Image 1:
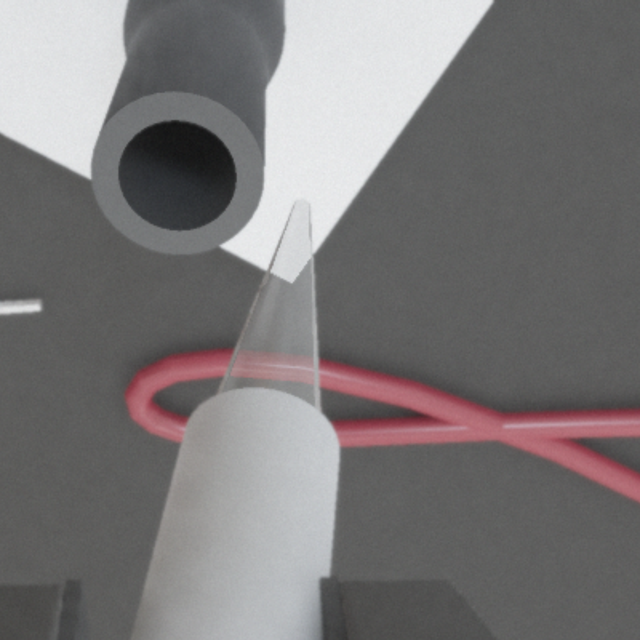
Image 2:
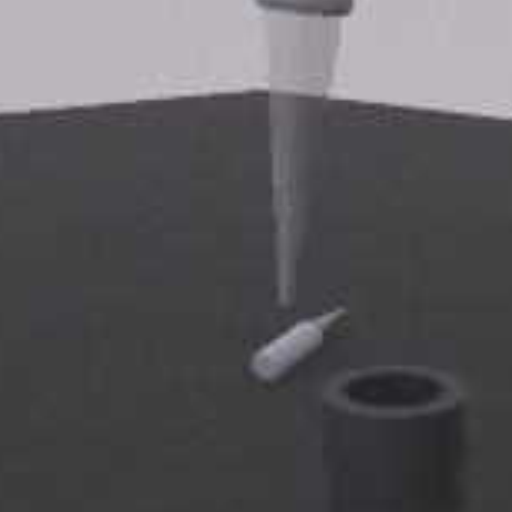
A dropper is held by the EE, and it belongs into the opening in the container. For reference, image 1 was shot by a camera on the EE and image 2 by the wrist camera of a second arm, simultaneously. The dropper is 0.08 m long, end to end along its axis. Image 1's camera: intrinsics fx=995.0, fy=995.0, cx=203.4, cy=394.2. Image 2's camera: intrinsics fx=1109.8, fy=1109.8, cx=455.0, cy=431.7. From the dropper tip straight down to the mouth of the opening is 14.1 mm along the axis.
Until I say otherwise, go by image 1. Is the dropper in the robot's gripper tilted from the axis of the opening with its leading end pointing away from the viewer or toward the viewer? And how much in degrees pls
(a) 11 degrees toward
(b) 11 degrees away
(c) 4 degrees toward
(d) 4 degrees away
c

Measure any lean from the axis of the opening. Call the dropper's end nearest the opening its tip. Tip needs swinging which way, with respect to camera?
Away from the camera.

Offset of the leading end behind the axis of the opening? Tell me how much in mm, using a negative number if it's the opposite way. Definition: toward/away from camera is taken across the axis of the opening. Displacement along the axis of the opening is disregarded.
-4.2

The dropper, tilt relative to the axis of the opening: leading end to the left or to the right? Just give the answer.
Right

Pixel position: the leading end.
(301,206)

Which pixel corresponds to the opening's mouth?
(177,177)

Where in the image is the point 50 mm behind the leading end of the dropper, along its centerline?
(240,567)

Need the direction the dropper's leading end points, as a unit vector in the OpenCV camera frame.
[0.16, -0.64, 0.75]

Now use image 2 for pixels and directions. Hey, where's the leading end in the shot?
(286,304)

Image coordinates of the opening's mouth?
(394,389)

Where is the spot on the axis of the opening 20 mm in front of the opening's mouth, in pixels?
(393,252)

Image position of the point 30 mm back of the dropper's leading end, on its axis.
(300,69)

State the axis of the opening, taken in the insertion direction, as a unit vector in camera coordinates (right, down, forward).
[-0.01, 0.92, 0.39]

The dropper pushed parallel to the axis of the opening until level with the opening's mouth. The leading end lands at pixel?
(291,402)

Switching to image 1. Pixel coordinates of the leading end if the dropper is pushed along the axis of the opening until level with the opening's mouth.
(299,152)

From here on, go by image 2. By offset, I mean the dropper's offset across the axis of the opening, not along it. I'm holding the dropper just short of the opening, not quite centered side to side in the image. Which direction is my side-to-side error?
Leftward.
